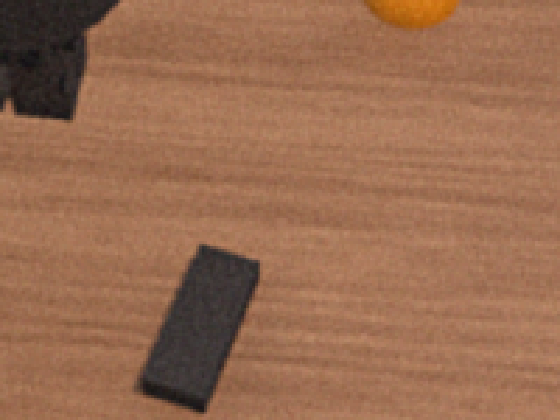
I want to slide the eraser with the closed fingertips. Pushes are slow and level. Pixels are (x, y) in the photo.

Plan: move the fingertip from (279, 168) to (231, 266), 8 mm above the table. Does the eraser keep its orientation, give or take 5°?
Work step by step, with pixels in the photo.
In the photo, it goes mostly down.
The center of mass is at (202, 327).
The push's line passes through the center of mass.
Pushing down, through the center of mass, slides it with almost no turn.
Answer: Yes.
